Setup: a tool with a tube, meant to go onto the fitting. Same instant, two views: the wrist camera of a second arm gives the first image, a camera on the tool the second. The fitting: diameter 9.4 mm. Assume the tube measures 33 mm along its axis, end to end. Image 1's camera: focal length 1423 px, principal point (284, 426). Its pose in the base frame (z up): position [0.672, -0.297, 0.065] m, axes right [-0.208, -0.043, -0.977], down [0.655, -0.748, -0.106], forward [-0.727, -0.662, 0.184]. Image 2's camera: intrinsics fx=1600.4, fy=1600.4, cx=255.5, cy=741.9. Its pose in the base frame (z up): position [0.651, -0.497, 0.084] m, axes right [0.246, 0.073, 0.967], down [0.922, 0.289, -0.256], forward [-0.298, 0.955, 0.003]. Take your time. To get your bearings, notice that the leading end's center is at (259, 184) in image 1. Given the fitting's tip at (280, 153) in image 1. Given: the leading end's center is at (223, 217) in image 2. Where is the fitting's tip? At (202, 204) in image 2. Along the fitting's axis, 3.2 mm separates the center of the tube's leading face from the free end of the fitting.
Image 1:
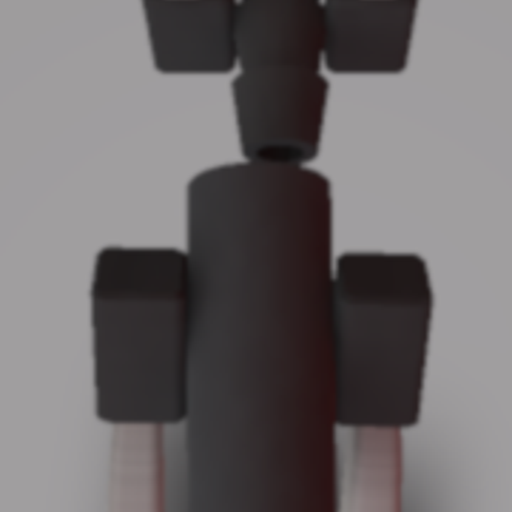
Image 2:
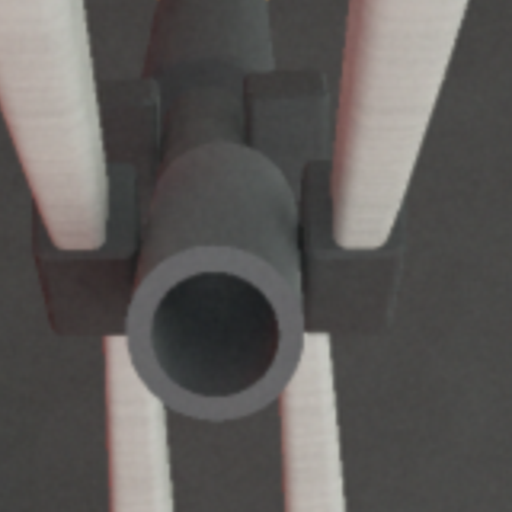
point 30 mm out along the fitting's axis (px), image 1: (279, 467)
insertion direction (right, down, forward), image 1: [0.00, -0.99, 0.17]
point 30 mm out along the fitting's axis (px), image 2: (197, 311)
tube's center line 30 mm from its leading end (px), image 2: (216, 321)
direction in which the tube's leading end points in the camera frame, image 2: [0.00, -0.55, 0.84]
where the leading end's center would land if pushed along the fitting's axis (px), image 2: (223, 207)
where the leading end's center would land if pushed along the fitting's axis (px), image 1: (259, 152)

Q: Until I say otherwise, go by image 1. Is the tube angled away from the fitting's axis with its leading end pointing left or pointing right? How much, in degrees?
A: left, 1 degree

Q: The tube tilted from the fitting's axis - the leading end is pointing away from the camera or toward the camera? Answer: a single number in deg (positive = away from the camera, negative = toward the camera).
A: -1

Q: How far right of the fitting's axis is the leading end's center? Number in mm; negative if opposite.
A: -2

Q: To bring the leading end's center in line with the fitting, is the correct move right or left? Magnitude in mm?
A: right, 2 mm

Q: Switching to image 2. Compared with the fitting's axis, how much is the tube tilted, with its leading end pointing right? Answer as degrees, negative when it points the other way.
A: 1

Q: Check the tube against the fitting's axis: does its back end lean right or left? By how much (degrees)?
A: left, 1 degree
